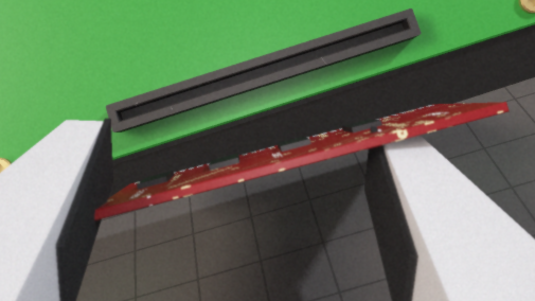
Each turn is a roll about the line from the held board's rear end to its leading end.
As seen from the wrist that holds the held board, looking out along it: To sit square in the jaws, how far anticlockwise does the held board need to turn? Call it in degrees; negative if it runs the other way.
-16
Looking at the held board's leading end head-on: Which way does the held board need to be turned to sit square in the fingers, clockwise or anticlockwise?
Anticlockwise
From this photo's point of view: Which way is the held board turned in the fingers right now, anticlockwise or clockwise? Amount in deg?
Anticlockwise, 16°
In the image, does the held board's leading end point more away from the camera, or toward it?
Away
